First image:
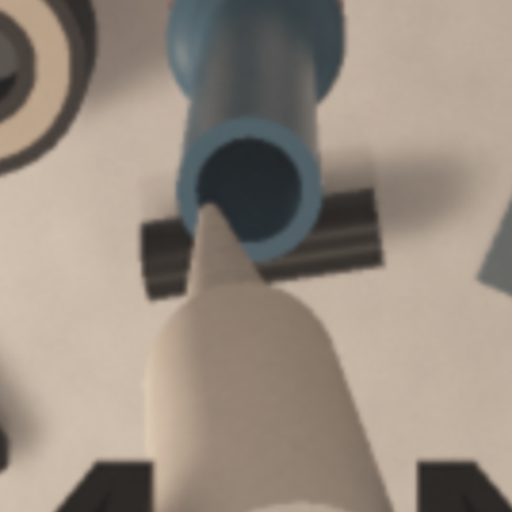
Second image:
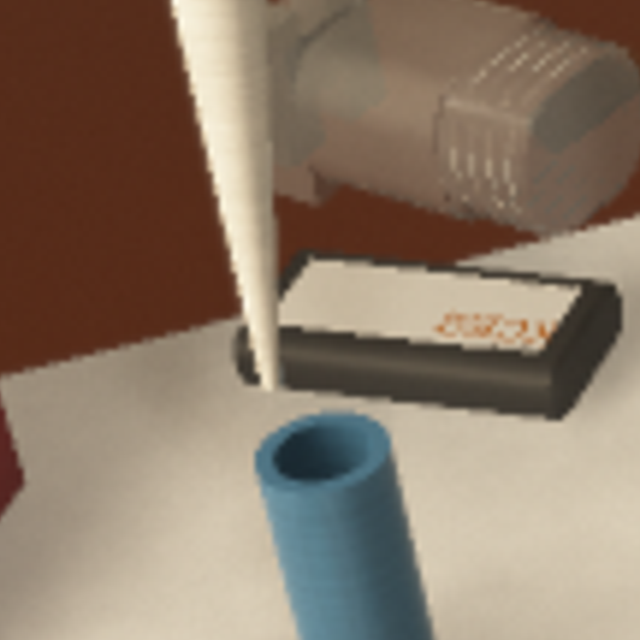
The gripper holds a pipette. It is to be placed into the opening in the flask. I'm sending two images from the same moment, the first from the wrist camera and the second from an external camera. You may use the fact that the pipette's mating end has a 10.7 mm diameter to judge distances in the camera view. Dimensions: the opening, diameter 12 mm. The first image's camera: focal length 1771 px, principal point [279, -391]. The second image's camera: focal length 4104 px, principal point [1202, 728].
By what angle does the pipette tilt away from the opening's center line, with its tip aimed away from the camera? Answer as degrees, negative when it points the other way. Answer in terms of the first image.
+8
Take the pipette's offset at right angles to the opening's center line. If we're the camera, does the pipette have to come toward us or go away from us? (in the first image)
away from us
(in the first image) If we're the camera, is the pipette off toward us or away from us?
toward us
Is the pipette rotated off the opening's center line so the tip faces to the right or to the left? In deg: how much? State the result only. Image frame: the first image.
4° left
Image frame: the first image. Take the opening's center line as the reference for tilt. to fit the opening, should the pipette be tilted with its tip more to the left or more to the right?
right
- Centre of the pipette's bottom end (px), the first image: [209, 214]
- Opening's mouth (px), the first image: [249, 190]
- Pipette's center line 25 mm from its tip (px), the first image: [222, 281]
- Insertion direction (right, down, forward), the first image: [0.00, -0.05, 1.00]
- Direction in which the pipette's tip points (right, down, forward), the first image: [-0.09, 0.09, 0.99]
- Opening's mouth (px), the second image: [322, 452]
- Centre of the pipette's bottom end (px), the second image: [271, 386]
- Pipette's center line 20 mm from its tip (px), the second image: [250, 231]
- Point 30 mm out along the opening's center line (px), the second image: [272, 242]
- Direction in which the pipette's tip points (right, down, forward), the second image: [0.00, 0.85, 0.52]
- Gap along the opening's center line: 0.98 cm
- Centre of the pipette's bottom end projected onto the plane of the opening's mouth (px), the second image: [288, 453]
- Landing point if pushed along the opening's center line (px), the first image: [213, 180]
